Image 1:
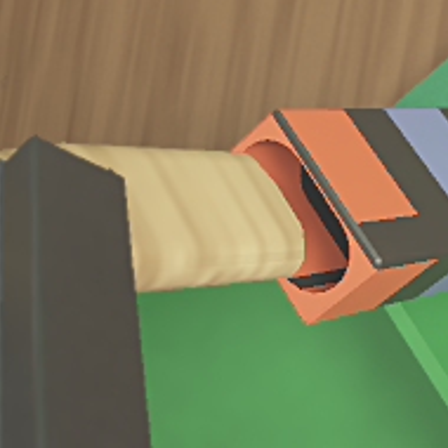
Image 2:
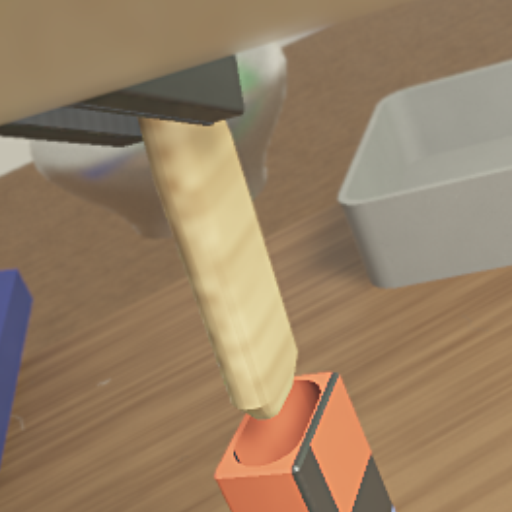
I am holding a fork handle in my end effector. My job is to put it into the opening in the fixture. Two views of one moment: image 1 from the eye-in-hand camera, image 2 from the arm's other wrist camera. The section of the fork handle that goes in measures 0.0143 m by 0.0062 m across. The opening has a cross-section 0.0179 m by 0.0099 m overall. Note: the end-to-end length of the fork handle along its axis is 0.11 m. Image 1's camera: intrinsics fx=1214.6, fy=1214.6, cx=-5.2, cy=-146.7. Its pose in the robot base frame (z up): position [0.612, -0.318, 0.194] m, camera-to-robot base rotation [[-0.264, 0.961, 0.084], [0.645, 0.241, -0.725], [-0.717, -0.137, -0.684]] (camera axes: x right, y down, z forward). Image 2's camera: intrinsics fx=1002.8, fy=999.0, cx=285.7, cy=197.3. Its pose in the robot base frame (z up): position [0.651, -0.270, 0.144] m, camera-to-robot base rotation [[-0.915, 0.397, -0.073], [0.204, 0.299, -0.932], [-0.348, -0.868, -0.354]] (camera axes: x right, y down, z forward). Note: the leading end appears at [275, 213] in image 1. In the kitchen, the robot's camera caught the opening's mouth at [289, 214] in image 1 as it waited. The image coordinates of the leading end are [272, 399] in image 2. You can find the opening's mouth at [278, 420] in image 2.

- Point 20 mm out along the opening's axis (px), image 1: [181, 227]
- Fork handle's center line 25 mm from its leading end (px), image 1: [148, 216]
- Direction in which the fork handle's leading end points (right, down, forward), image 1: [0.65, 0.20, 0.73]
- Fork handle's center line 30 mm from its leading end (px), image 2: [207, 200]
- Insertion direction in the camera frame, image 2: [0.35, 0.87, 0.35]
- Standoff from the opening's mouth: 4 mm
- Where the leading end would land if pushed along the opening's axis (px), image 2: [282, 420]
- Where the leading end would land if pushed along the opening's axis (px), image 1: [293, 211]
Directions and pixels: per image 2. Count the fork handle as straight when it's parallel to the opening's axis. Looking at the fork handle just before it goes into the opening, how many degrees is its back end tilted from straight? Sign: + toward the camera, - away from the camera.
+3°
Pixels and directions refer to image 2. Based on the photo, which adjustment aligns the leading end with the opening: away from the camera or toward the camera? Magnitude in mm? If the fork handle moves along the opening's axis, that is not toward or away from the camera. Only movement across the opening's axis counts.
0 mm
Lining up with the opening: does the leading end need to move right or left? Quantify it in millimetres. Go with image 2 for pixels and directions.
Left, 1 mm
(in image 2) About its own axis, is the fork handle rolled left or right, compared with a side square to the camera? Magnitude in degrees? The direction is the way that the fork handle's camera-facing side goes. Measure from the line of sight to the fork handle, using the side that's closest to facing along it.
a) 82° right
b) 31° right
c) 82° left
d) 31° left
d
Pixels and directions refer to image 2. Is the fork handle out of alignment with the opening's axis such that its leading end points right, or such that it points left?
Left
